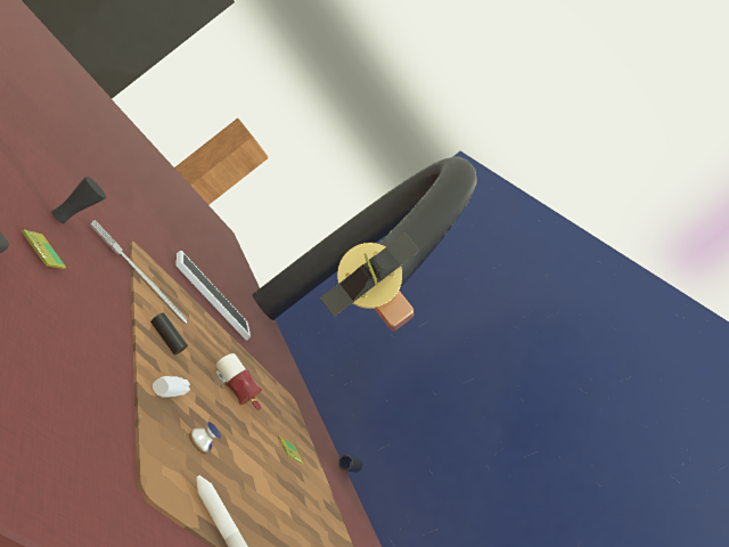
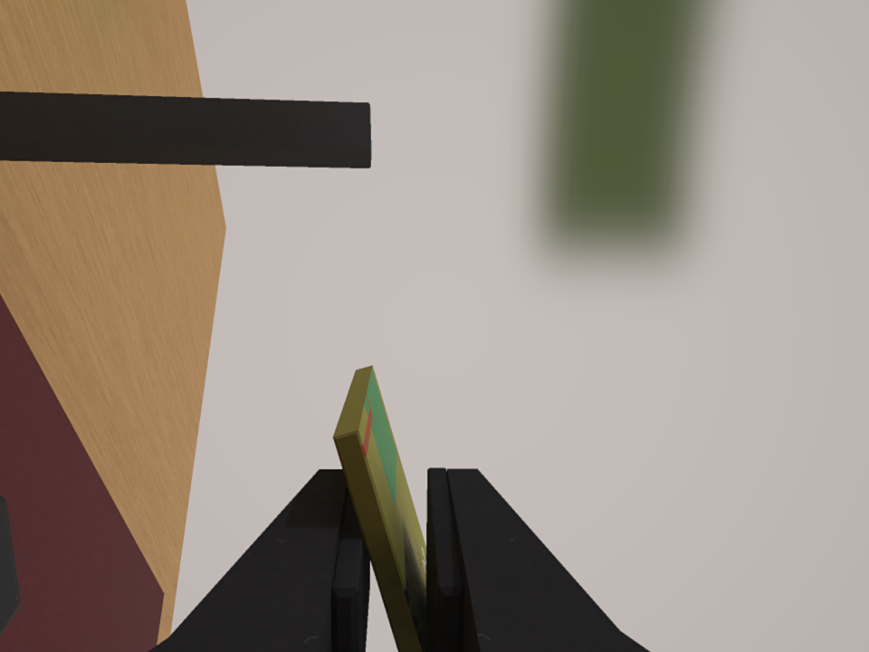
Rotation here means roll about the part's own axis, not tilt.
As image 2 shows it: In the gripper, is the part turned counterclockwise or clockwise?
Counterclockwise
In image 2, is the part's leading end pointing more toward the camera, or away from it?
Away
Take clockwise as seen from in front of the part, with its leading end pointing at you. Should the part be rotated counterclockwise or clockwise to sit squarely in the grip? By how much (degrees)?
Counterclockwise, 16.3°
